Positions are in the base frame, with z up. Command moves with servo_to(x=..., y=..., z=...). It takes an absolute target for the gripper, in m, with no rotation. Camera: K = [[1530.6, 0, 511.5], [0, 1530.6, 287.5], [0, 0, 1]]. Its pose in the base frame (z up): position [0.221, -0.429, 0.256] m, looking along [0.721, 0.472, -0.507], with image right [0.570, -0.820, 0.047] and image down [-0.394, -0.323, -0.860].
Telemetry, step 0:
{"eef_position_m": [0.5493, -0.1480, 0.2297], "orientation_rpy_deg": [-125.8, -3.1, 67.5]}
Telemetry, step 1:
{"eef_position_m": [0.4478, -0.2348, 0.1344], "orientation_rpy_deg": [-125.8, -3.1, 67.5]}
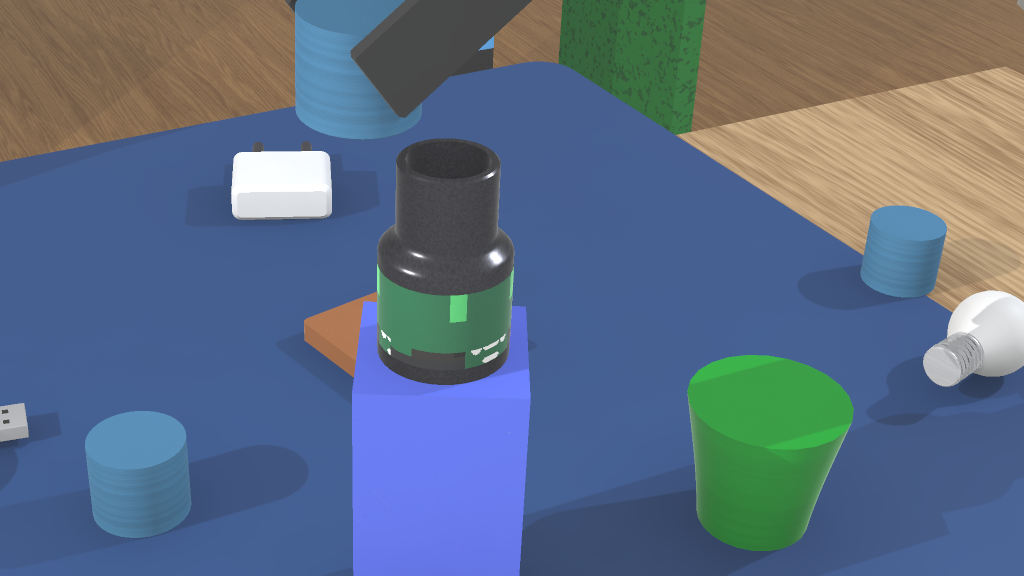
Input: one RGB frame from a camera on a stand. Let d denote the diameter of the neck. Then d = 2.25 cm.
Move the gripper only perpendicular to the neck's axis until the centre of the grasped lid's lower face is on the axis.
servo_to(x=0.4563, y=-0.2526, z=0.1344)

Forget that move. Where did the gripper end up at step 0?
[0.5493, -0.1480, 0.2297]
